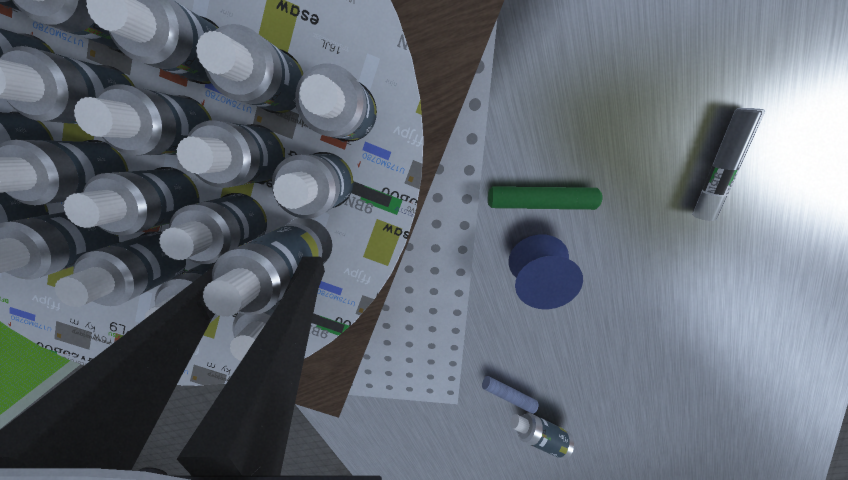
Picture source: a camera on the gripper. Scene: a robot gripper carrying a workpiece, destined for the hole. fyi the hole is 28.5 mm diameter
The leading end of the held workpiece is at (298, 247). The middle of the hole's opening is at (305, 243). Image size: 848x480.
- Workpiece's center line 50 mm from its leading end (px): (241, 285)
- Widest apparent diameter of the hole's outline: 55 px
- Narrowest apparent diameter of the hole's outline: 49 px
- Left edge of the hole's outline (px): (279, 243)
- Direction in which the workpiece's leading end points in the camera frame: [0.05, -0.25, 0.97]
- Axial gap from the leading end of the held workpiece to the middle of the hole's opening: 7.5 mm
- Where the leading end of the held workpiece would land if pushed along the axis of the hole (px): (303, 244)

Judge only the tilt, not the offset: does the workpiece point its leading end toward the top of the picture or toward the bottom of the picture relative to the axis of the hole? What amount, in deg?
0 deg

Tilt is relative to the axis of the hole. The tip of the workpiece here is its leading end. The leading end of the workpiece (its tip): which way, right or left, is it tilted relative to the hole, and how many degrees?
Right, 3°

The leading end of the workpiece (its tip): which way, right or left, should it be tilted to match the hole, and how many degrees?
Left, 3°
